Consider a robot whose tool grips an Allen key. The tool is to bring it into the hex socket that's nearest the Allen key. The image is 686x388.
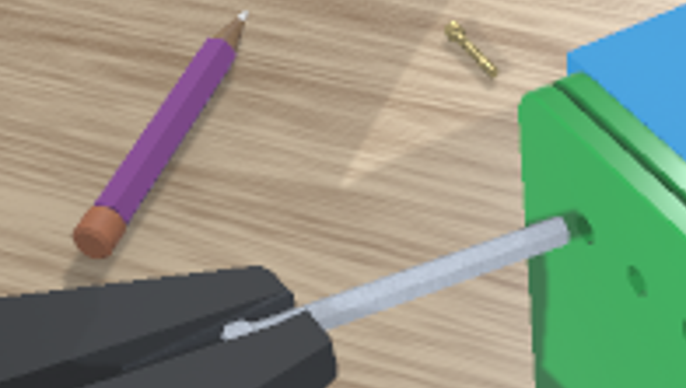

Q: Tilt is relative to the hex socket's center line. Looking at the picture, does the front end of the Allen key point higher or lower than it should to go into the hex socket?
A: lower
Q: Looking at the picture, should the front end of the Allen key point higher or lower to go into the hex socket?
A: higher
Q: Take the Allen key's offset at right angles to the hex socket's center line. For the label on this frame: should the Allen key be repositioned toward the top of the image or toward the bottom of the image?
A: Bottom
